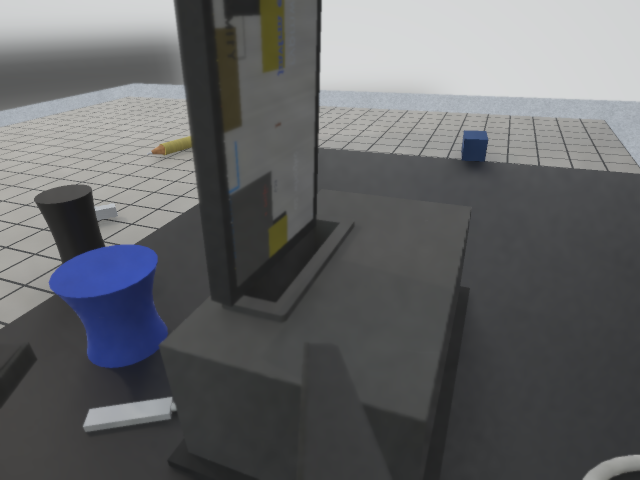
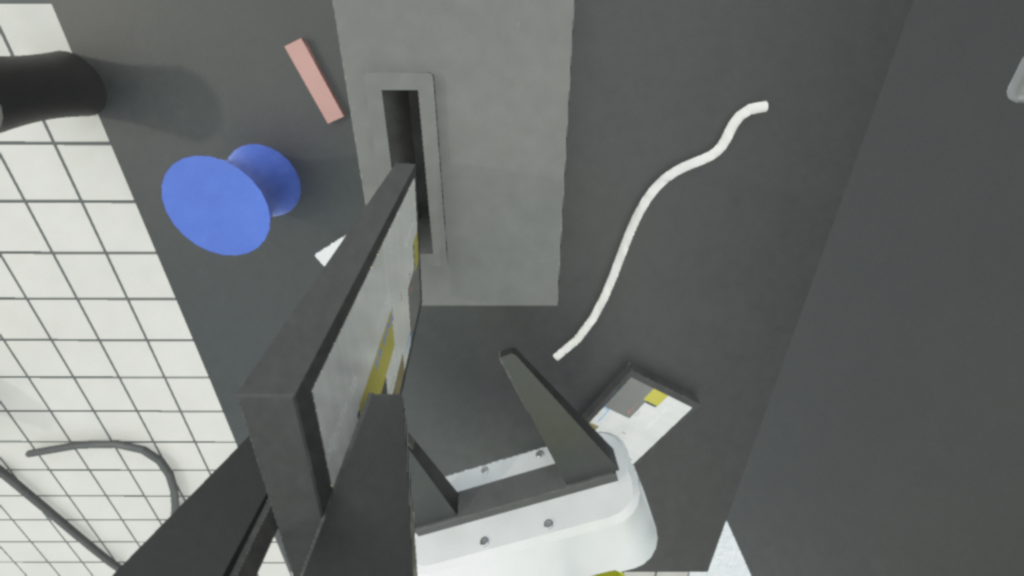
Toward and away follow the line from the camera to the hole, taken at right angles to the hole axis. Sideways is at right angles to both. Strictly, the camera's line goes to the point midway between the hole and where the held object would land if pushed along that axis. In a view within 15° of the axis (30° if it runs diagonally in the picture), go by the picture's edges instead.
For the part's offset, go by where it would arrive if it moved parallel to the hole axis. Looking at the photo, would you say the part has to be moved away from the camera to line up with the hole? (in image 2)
No
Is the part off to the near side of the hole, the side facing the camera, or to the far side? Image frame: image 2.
far
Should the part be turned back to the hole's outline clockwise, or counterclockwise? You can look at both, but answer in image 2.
counterclockwise
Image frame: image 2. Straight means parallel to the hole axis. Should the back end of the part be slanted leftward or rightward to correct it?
It should be slanted leftward.
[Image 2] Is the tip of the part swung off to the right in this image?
No.
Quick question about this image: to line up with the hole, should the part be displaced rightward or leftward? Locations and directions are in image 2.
It should be displaced leftward.
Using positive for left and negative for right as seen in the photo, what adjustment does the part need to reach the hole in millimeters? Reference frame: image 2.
+11 mm
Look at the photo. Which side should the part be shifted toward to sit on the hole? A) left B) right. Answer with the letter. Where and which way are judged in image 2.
A
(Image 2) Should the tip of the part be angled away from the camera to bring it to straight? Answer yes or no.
no
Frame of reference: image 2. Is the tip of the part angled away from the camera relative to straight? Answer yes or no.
yes
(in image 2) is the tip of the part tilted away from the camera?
yes
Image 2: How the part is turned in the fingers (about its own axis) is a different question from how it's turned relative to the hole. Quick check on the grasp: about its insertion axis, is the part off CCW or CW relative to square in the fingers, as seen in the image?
CW
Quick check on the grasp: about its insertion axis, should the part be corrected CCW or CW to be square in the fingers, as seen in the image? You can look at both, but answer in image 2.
CCW
